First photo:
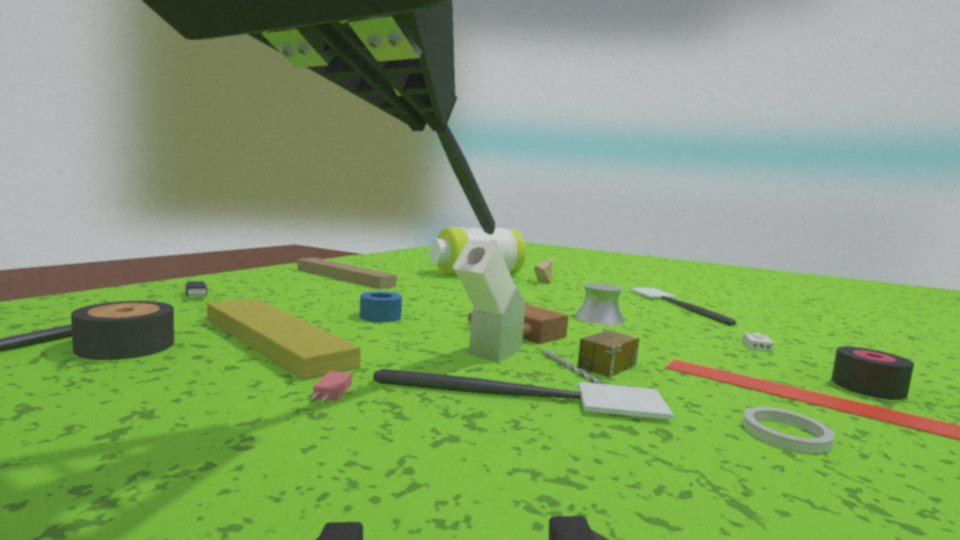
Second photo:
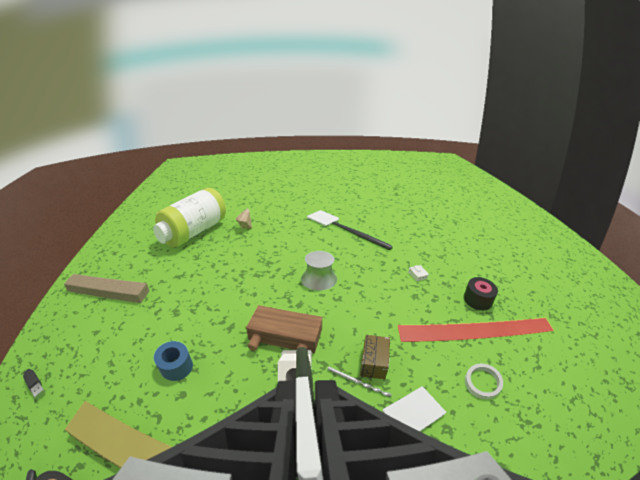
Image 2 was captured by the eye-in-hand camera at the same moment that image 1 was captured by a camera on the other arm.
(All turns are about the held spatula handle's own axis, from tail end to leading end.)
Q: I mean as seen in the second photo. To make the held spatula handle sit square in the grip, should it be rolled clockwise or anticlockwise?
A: Clockwise
